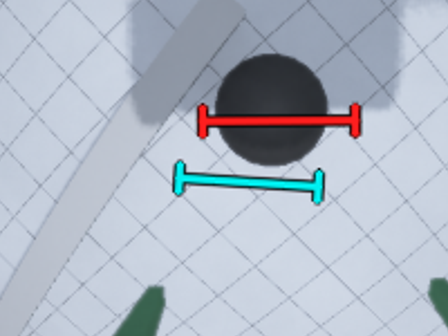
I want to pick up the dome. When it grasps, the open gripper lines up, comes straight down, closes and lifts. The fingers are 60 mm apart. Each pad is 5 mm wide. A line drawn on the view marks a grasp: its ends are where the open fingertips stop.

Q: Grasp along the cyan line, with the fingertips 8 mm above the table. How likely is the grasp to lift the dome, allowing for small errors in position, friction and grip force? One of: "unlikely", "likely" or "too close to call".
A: unlikely
